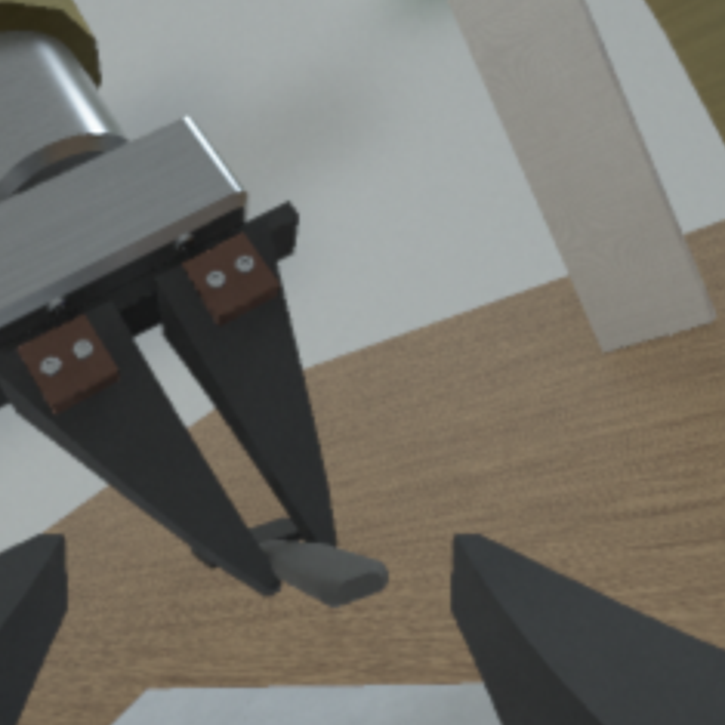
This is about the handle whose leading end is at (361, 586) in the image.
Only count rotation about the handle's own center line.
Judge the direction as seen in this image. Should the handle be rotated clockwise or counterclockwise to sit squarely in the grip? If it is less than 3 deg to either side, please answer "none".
counterclockwise
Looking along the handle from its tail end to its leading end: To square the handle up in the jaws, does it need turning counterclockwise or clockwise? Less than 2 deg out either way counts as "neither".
clockwise
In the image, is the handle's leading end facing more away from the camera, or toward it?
toward
